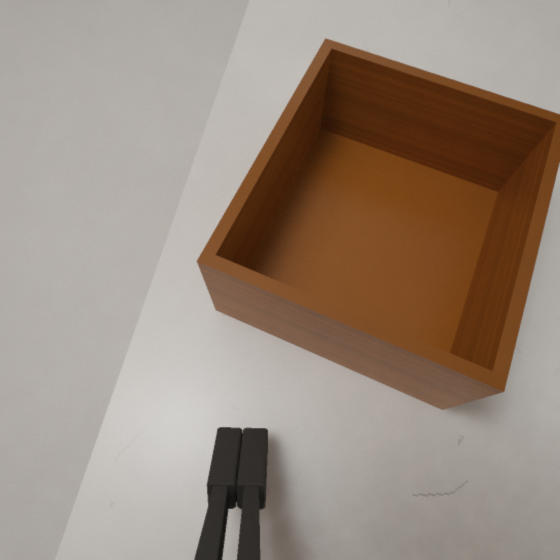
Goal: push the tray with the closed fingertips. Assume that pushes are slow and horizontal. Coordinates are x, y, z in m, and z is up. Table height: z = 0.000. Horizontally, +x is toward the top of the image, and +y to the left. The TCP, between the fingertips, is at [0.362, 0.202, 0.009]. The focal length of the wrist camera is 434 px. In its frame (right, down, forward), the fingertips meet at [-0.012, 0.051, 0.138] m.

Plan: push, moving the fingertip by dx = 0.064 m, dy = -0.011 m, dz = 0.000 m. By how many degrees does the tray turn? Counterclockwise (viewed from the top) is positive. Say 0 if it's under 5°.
-18
